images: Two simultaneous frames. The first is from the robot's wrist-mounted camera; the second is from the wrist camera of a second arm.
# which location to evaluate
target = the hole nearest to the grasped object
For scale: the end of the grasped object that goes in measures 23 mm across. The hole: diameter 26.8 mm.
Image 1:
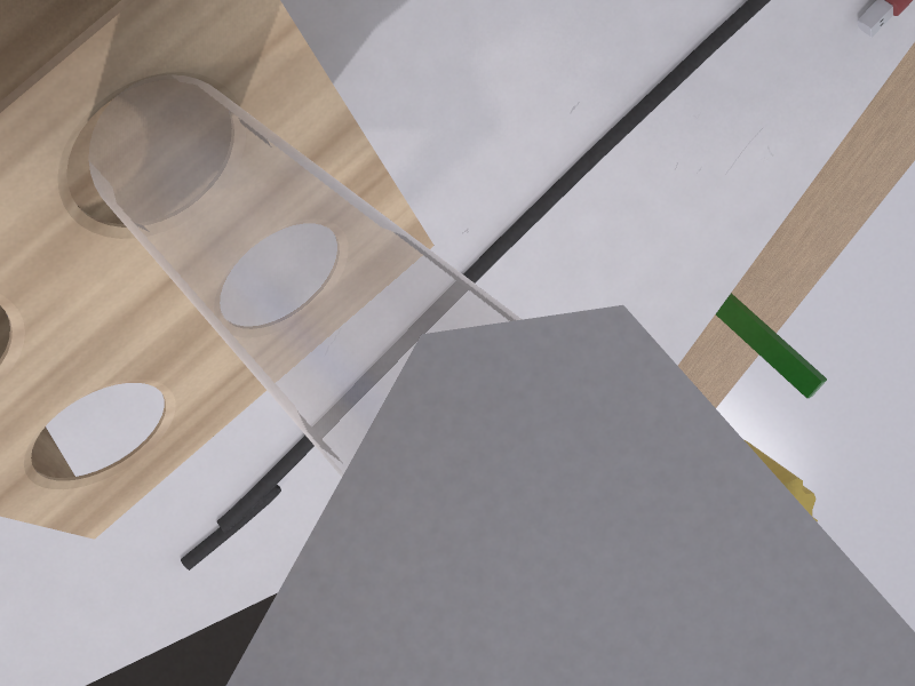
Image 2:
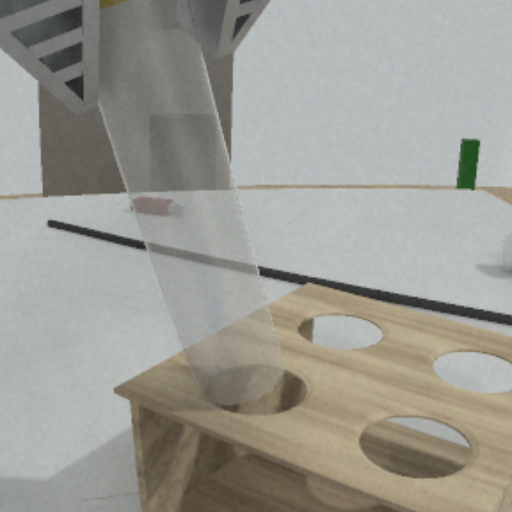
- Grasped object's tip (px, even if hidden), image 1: (167, 151)
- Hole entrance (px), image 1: (157, 160)
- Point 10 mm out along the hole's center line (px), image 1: (190, 201)
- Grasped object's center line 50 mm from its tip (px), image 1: (337, 310)
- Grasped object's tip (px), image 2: (241, 377)
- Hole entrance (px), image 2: (255, 385)
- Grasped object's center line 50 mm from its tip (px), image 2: (186, 203)
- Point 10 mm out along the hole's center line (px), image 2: (256, 351)
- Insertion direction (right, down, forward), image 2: [-0.05, 0.92, 0.40]
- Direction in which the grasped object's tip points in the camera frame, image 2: [0.18, 0.80, 0.57]
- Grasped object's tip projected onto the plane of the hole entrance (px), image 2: (241, 388)
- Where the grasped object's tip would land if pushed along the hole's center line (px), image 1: (156, 138)
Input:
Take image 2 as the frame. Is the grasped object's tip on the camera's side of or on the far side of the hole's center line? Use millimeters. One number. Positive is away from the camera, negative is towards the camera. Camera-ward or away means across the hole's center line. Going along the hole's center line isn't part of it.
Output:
-1
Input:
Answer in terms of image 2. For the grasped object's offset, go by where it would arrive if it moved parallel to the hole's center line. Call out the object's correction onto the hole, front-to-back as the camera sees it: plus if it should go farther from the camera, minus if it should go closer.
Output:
+1 mm
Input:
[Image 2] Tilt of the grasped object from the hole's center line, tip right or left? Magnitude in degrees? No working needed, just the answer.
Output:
Right, 14°
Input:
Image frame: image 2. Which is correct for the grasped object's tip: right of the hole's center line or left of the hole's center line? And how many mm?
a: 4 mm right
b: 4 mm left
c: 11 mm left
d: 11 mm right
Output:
b
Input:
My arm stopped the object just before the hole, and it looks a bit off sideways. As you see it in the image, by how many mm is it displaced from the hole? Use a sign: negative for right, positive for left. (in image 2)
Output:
+4 mm
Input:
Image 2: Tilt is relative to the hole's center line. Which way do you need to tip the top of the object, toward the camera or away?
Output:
away
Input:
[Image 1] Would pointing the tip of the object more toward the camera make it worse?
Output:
No
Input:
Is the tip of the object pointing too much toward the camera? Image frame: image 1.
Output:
No
